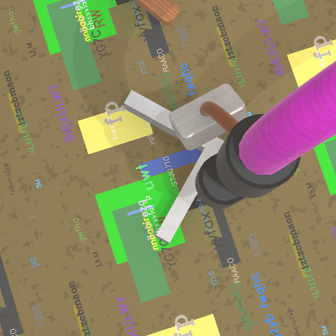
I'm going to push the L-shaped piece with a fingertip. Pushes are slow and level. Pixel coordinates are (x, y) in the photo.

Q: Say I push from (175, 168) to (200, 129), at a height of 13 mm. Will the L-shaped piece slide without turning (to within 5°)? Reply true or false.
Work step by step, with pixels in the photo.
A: In the photo, it goes mostly up.
The center of mass is at (180, 159).
The push's line passes through the center of mass.
Pushing up, through the center of mass, slides it with almost no turn.
Answer: true
